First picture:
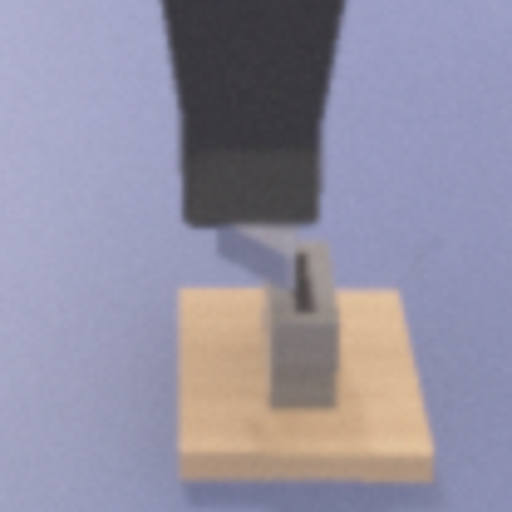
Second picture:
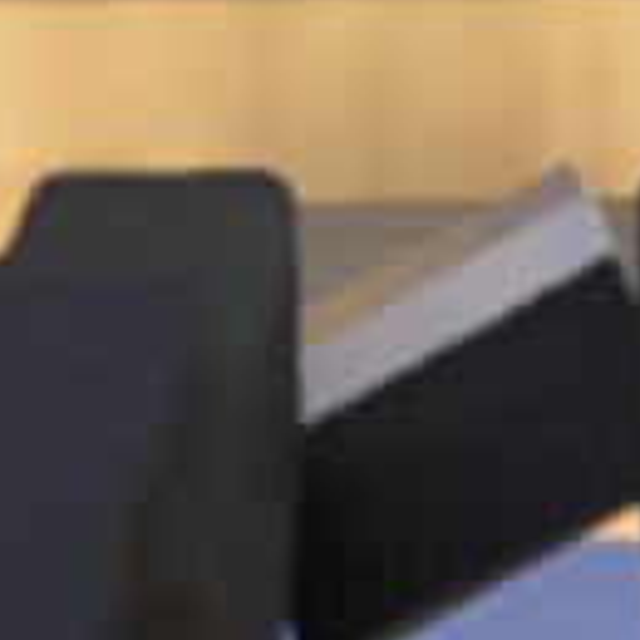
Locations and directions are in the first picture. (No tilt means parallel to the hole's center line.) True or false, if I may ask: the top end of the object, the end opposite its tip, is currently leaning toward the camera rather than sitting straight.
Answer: False
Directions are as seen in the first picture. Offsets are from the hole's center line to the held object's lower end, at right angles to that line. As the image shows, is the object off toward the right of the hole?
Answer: No
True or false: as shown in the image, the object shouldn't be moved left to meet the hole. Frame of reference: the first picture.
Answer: True
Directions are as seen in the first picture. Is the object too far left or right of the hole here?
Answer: left
